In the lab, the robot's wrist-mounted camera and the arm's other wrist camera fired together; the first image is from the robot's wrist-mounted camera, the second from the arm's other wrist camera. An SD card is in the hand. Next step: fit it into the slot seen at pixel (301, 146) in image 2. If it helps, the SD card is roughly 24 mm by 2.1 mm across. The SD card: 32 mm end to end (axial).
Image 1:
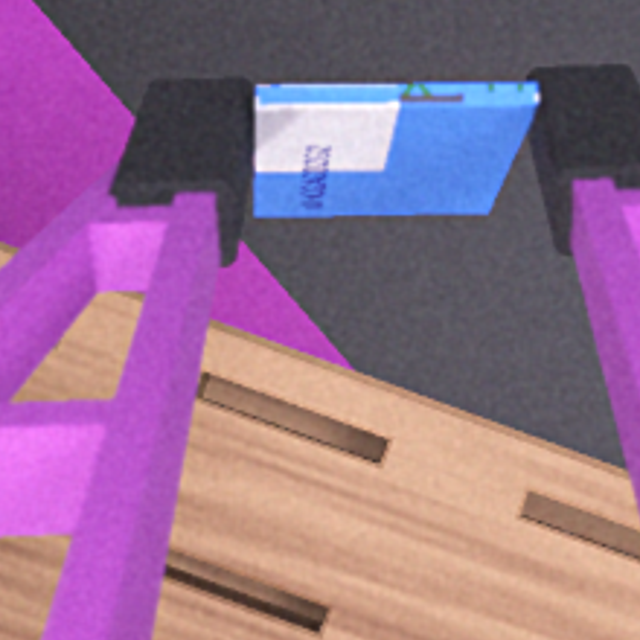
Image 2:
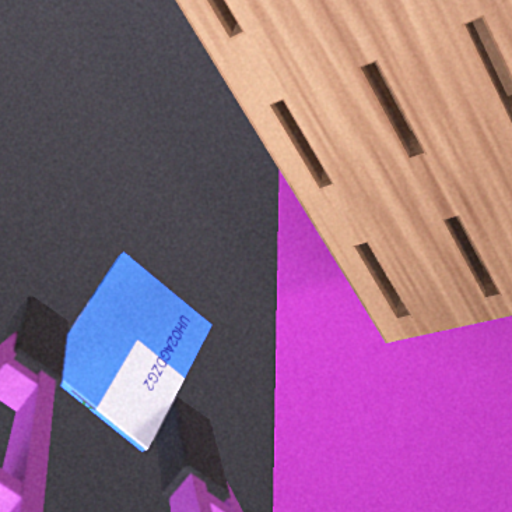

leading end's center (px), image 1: [371, 206]
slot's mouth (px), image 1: [290, 417]
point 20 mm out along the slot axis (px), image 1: [283, 417]
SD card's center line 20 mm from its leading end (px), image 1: [386, 141]
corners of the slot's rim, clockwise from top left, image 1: [202, 370], [388, 439], [379, 464], [192, 396]
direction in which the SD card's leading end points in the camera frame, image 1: [-0.08, 0.31, 0.95]
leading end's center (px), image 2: [165, 289]
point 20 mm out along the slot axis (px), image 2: [290, 194]
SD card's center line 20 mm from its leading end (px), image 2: [123, 361]
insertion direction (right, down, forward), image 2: [0.31, -0.55, 0.77]
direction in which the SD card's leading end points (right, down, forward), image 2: [0.45, -0.60, 0.66]
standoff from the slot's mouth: 45 mm
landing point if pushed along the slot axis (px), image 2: [211, 171]
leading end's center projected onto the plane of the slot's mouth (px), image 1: [370, 248]

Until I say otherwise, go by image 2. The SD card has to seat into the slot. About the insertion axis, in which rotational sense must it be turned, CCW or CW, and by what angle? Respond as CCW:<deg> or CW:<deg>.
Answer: CW:21.9

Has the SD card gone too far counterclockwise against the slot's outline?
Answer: Yes

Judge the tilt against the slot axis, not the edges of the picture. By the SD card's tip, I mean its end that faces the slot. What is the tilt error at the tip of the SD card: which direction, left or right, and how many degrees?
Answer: Right, 8.1°

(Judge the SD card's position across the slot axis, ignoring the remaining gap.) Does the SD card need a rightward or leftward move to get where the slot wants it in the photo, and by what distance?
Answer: Rightward, 19 mm

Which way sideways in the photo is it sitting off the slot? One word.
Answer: left

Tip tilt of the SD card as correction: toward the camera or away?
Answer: As correction, the tip should be tilted 7.5° away from the camera.

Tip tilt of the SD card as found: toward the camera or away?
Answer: As found, the tip is tilted 7.5° toward the camera.

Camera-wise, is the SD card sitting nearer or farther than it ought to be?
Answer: farther

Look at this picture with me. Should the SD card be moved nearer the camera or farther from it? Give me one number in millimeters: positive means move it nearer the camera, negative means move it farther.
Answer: +15 mm
